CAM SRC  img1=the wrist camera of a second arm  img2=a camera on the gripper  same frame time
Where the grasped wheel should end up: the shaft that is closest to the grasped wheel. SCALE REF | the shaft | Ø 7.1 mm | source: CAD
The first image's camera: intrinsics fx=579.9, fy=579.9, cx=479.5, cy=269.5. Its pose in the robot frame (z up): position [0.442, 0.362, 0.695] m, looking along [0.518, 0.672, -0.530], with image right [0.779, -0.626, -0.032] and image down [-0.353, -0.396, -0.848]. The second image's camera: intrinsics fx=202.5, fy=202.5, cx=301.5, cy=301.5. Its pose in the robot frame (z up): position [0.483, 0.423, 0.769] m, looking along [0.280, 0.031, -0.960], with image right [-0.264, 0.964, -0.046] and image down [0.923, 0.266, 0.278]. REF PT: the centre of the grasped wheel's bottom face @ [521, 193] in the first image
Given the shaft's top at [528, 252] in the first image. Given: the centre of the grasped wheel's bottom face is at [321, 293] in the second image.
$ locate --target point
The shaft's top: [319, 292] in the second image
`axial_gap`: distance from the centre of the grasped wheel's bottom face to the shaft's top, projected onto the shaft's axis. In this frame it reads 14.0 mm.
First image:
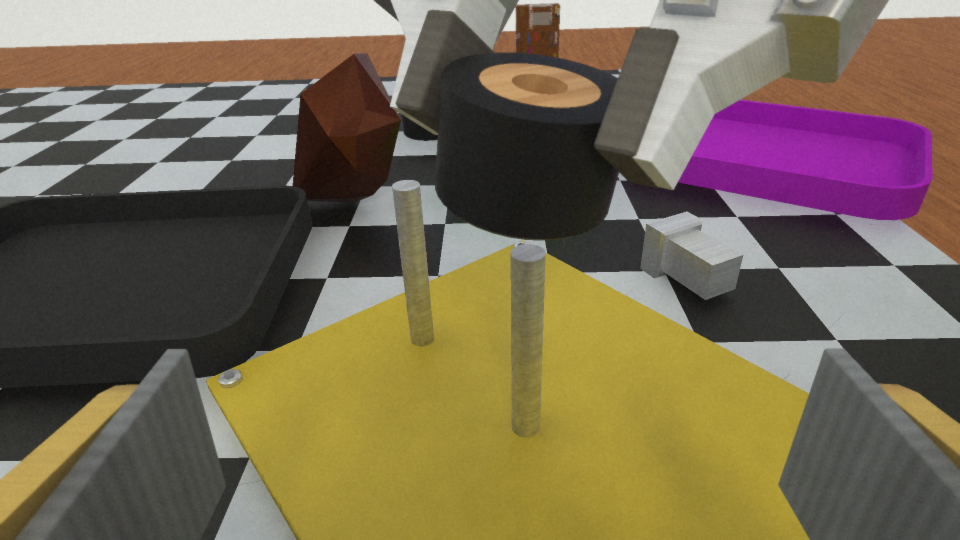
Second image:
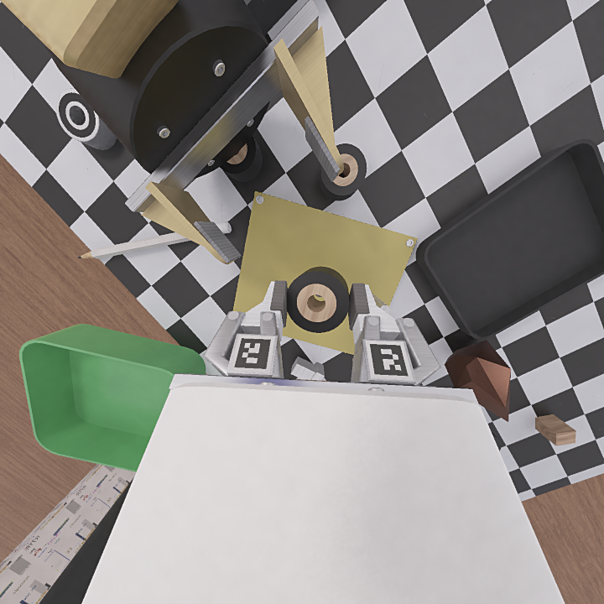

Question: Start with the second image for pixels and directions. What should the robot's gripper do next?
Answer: Tilt the grasped wheel's back end 9° right, pivoting on its leading end. Shift the grasped wheel 2 mm down in the image. Then push it straight on.
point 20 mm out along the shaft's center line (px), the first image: [529, 159]
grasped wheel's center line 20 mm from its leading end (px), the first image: [539, 88]
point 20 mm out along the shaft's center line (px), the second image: [321, 300]
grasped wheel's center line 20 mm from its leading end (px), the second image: [316, 303]
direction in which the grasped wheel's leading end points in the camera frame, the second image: [0.20, -0.28, 0.94]
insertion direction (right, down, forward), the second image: [0.05, -0.28, 0.96]
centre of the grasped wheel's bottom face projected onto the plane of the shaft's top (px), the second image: [320, 288]
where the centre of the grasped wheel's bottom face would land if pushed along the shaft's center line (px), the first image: [521, 257]
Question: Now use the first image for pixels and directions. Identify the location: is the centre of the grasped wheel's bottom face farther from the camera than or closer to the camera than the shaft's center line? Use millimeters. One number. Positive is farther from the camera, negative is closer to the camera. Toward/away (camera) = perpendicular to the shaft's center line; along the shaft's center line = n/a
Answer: -2
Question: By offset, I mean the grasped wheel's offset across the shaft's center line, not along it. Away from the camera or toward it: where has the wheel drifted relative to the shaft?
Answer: Toward it
